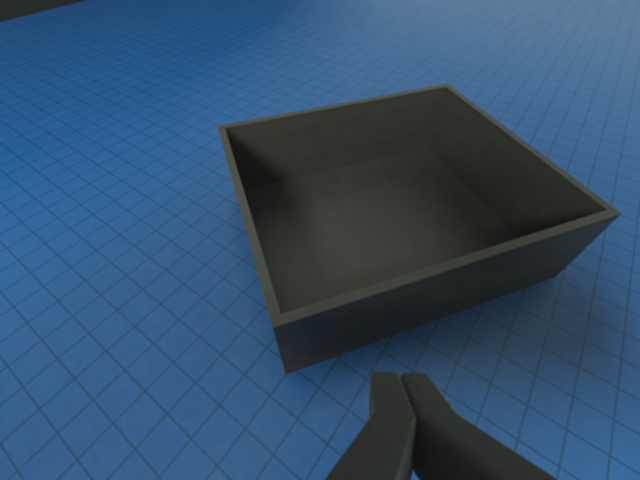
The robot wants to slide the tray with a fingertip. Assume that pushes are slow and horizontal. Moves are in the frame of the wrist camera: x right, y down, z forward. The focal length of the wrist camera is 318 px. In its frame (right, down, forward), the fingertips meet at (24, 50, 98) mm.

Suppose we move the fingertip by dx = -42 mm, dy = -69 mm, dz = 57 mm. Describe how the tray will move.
It slides, and turns clockwise by about 30° (seen from above).

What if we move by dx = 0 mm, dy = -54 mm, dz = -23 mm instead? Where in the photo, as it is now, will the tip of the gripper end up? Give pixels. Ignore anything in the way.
(423, 222)

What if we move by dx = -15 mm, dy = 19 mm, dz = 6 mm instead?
(349, 448)

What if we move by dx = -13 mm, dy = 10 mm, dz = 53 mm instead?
(343, 365)

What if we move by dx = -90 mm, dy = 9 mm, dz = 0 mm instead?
(107, 429)

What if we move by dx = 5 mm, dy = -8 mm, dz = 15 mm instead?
(402, 357)

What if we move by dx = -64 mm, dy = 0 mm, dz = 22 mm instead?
(214, 370)

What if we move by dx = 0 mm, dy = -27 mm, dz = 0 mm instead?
(398, 313)

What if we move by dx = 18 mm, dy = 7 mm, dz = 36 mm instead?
(420, 373)
